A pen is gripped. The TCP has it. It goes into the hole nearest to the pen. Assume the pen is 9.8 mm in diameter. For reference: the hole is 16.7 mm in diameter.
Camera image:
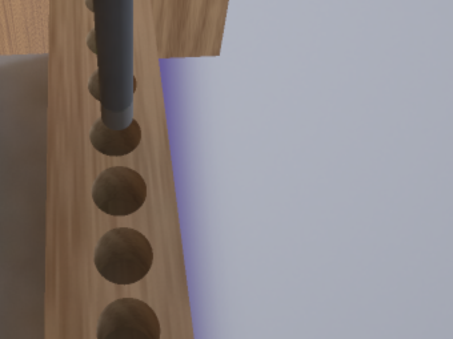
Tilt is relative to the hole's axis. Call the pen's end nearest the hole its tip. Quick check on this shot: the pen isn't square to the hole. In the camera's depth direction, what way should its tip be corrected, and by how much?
Toward the camera, 9°
